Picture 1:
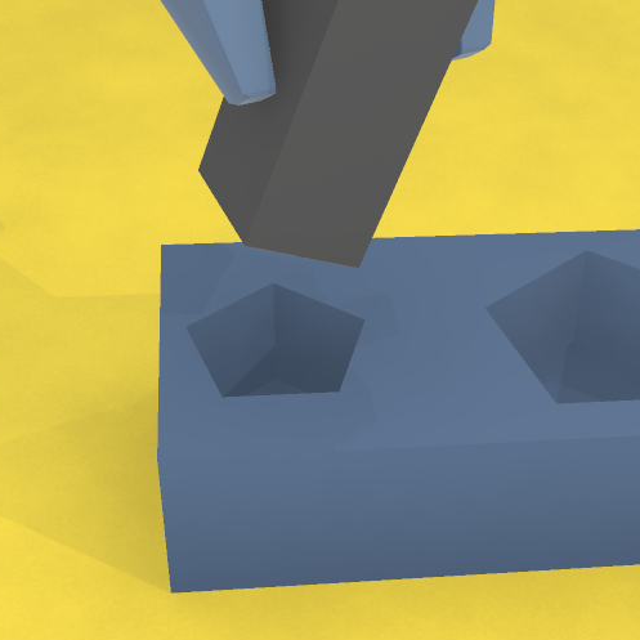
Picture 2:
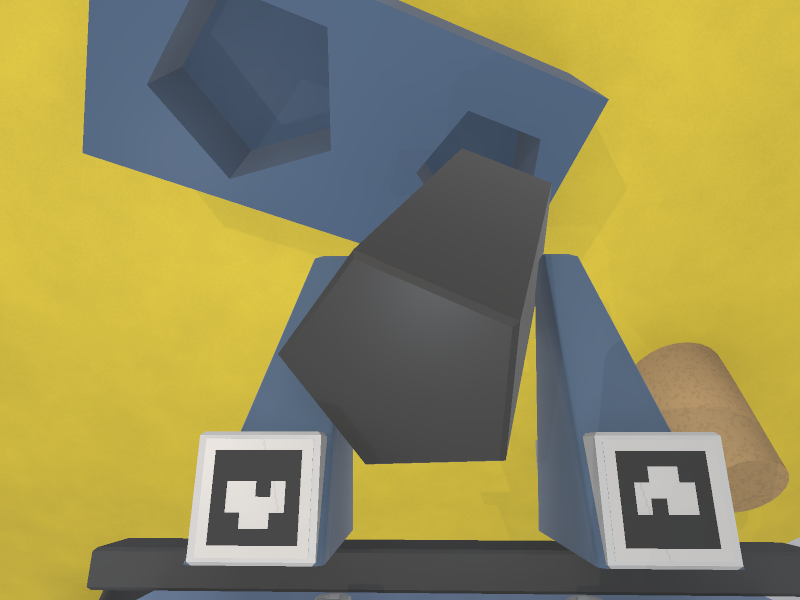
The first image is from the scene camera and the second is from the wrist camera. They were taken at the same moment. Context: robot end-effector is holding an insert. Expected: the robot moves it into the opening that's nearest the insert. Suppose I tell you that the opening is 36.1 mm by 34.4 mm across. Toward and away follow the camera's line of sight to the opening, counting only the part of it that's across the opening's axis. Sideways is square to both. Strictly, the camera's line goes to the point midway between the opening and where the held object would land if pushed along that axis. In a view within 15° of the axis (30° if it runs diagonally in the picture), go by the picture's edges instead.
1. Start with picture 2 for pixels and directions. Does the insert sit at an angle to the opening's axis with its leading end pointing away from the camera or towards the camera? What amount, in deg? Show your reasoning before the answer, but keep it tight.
Leading end at [483, 222]
50 mm back along its center line: [430, 319]
If it were straight, that would be at [526, 354]
The difference has a component of 53.0 px towards the camera
At about 4.93 px/mm, that's 53.0 / 4.93 = 10.8 mm
Its back end leans asin(10.8 / 50) = 12° that way, so its leading end points away from the camera
So: Away, 12 degrees
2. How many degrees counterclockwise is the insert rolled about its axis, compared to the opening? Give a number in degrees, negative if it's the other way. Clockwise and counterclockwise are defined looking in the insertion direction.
4
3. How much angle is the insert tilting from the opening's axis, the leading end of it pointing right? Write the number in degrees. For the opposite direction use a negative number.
14
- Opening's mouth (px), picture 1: [277, 342]
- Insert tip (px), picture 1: [290, 210]
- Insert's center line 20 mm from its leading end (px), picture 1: [326, 122]
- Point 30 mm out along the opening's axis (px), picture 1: [274, 219]
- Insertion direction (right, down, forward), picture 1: [-0.05, 0.74, 0.67]
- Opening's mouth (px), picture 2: [481, 175]
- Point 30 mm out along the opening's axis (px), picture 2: [498, 218]
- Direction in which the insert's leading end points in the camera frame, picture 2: [0.31, -0.43, 0.85]
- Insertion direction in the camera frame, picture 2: [-0.01, -0.54, 0.84]
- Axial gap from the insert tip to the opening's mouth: 30.4 mm
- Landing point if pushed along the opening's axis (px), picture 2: [468, 178]
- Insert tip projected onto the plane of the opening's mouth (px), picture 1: [292, 334]
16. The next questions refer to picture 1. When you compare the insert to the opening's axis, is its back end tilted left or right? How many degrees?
Right, 19 degrees
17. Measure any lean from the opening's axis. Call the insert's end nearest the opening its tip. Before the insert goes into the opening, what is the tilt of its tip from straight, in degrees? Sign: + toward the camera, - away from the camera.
+2°
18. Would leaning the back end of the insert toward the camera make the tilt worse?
No
